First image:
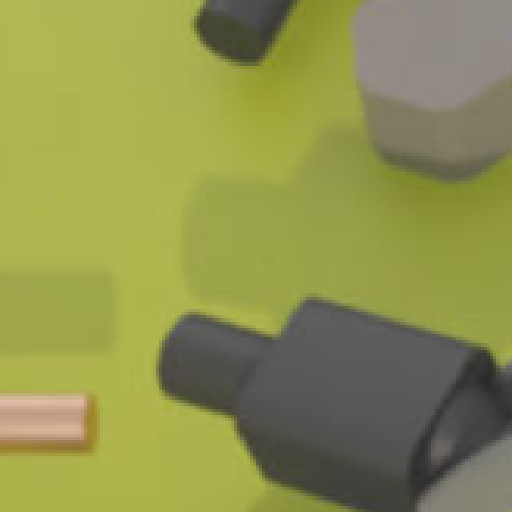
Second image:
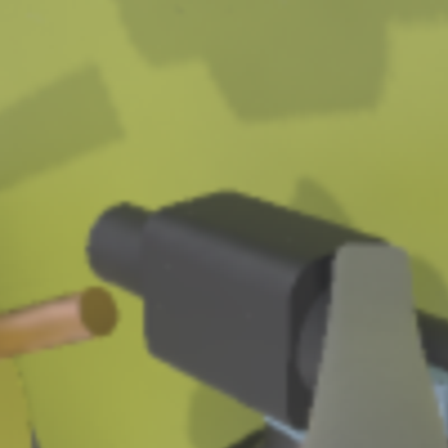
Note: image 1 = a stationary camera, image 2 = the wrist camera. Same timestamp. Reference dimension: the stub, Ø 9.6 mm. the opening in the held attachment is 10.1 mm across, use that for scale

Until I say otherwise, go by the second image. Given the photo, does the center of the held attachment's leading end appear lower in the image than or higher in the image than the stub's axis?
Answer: Higher
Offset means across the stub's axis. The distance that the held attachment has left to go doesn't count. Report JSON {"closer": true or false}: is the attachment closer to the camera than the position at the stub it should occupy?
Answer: {"closer": true}
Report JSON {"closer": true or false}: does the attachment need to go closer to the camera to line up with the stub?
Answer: {"closer": false}
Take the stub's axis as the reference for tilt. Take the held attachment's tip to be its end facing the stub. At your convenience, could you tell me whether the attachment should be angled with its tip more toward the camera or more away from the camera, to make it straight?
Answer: Toward
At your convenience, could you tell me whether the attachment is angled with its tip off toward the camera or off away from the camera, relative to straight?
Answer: Away
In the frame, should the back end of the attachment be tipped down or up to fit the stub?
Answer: up
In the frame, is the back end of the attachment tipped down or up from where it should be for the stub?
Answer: down
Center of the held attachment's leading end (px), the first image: (183, 355)
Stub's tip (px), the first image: (91, 423)
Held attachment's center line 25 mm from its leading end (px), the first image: (313, 396)
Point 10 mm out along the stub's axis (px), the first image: (154, 423)
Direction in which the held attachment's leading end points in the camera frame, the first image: [-0.86, -0.25, 0.45]
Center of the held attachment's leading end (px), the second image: (118, 242)
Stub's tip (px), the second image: (98, 311)
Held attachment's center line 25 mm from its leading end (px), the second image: (213, 282)
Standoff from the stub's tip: 13.8 mm
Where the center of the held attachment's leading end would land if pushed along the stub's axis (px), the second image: (70, 257)
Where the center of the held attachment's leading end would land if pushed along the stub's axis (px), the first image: (97, 355)
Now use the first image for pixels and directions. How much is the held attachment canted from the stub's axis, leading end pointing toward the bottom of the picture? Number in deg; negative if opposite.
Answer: -15
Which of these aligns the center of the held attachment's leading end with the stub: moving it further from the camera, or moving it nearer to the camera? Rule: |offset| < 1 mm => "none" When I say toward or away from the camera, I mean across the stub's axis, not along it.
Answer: Nearer
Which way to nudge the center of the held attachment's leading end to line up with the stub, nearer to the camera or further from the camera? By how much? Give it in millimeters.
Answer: 4.0 mm nearer
